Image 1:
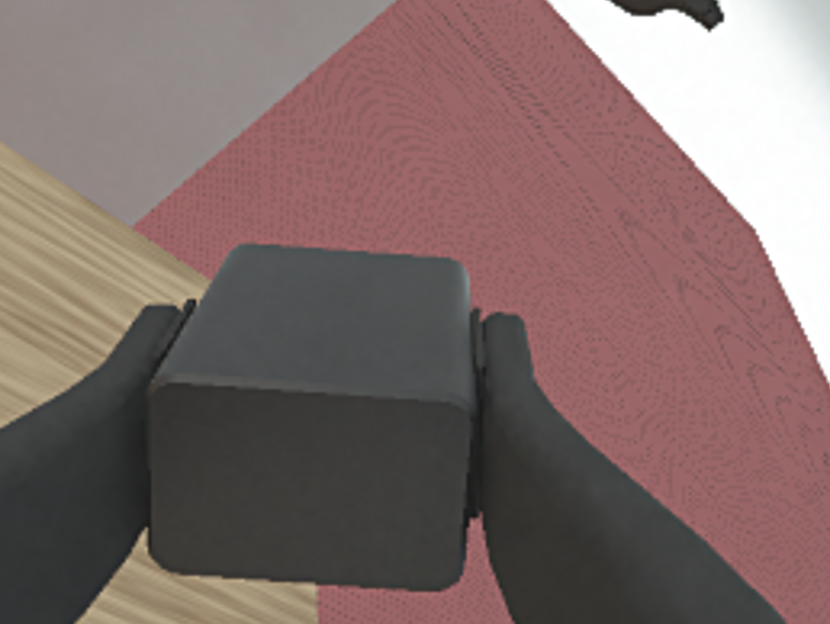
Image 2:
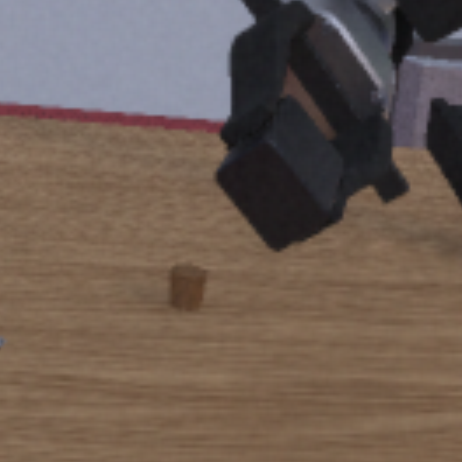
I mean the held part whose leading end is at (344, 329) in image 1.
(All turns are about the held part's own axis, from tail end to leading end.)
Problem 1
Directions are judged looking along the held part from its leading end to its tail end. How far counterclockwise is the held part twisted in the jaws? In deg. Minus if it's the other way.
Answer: 3
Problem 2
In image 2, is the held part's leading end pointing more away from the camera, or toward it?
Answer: toward
